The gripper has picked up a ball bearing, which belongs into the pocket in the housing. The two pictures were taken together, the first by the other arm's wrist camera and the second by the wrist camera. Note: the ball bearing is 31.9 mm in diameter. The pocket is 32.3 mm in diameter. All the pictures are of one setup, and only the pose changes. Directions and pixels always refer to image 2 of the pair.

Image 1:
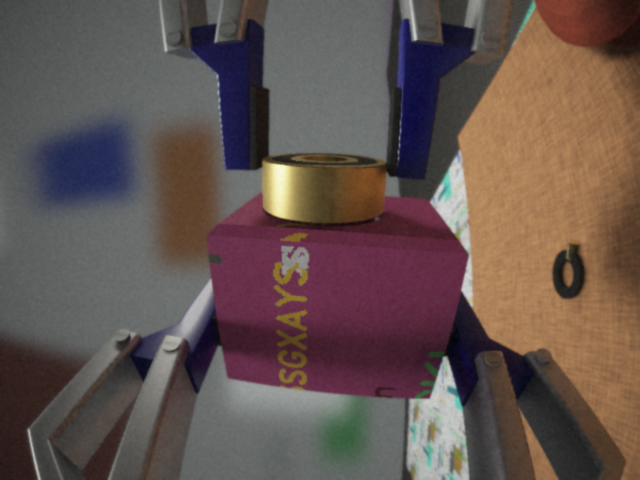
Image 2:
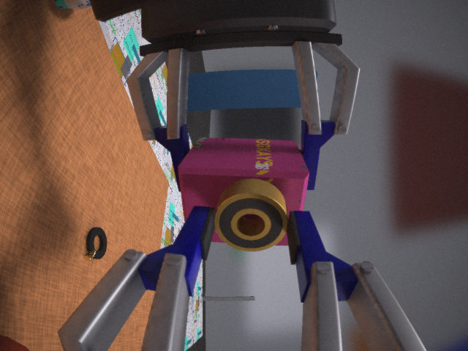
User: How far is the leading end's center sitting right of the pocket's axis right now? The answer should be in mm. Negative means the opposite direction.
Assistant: 0
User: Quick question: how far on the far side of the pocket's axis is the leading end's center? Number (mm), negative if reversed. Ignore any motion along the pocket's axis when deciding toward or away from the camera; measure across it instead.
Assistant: -4
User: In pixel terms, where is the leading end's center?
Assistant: (251, 209)
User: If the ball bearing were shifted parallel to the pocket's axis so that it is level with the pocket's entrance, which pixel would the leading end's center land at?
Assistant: (251, 207)

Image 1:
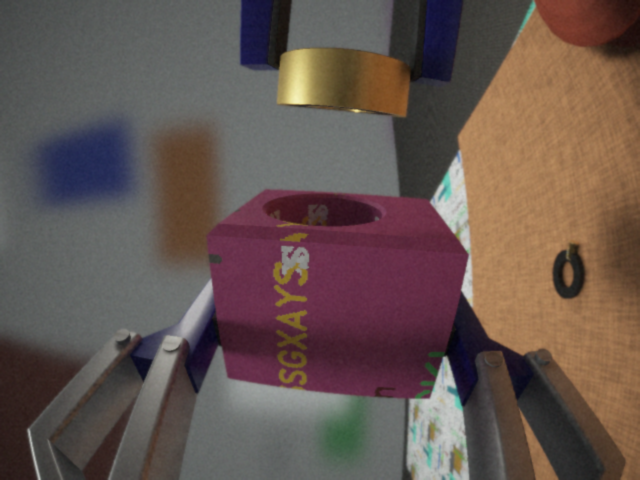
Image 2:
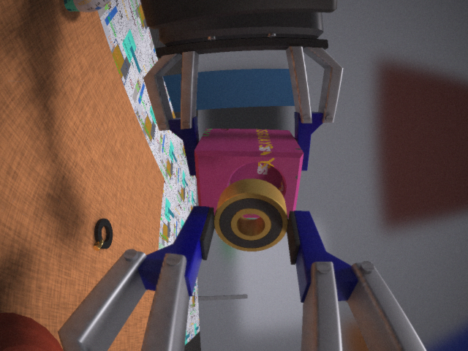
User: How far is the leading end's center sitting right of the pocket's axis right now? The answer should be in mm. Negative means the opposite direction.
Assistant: -3
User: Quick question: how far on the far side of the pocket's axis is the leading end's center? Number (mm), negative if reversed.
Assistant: -5
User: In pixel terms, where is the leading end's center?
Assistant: (251, 209)
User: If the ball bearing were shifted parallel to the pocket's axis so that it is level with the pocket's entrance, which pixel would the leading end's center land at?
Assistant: (250, 182)
